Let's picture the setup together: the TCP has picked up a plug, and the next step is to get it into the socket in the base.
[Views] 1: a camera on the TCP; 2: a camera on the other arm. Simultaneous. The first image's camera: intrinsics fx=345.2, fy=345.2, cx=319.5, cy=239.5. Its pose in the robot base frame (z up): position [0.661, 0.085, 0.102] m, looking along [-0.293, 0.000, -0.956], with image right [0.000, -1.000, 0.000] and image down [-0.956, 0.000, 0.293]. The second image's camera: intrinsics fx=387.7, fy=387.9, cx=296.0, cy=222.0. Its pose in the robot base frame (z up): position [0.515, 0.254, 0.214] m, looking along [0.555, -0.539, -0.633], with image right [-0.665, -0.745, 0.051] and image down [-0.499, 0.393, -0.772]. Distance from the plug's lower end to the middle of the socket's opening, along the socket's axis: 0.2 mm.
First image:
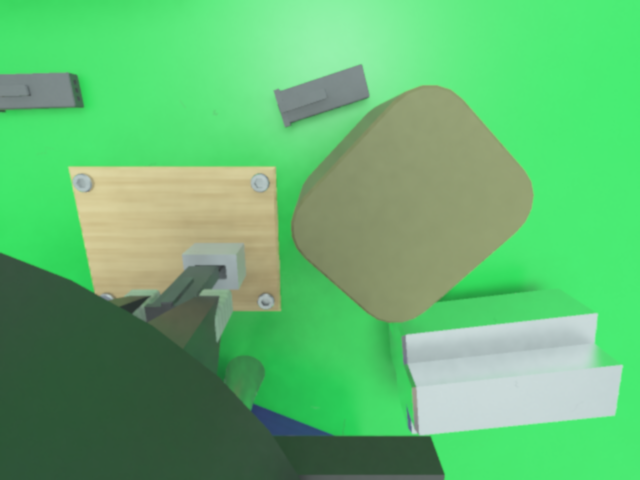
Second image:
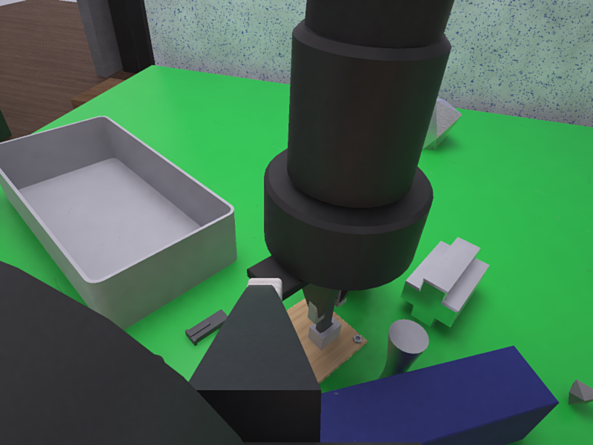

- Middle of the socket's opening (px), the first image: (210, 272)
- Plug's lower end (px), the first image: (204, 272)
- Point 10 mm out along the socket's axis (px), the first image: (201, 283)
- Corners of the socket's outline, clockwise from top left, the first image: (194, 264), (225, 264), (227, 279), (195, 279)
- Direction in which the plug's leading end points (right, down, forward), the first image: [0.00, -0.30, 0.95]
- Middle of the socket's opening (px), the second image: (325, 325)
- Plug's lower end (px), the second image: (323, 327)
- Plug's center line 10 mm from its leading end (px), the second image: (324, 318)
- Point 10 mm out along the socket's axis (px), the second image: (327, 316)
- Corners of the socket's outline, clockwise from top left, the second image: (317, 327), (328, 318), (333, 323), (322, 332)
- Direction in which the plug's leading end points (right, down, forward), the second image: [-0.06, 0.77, 0.63]
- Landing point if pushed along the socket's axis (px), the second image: (323, 327)
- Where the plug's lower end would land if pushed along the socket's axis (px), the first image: (204, 271)

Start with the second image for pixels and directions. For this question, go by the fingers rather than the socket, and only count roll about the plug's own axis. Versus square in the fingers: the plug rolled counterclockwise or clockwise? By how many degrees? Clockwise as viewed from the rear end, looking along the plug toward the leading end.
0.9° counterclockwise

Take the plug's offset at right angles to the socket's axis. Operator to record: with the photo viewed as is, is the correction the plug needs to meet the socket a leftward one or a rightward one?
Rightward

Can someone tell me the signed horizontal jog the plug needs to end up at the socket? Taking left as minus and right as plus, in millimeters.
+1.4 mm

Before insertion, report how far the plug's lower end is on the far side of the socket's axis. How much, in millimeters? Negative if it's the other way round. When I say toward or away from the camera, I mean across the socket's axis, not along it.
-1.8

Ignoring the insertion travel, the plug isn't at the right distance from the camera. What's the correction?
Move it farther from the camera.

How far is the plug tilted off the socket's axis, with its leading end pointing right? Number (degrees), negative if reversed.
-0.5

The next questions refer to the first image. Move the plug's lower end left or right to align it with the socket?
Right

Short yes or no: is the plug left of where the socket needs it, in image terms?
Yes
